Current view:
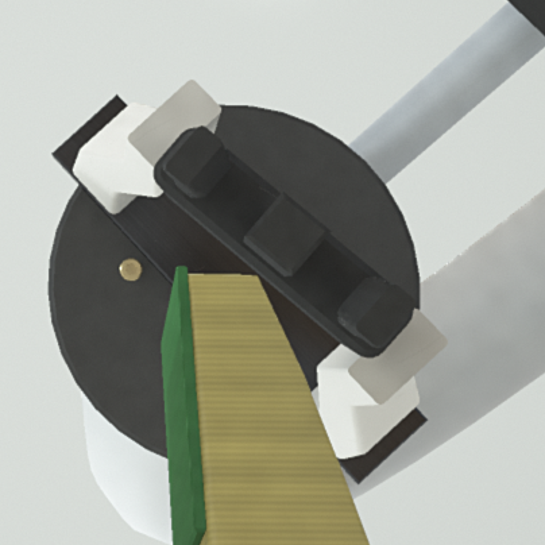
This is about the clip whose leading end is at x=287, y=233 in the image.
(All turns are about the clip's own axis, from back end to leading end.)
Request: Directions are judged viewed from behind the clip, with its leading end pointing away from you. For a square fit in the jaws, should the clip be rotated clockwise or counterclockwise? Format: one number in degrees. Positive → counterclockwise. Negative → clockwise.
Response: 6

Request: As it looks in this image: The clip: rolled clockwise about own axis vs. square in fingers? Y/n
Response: No
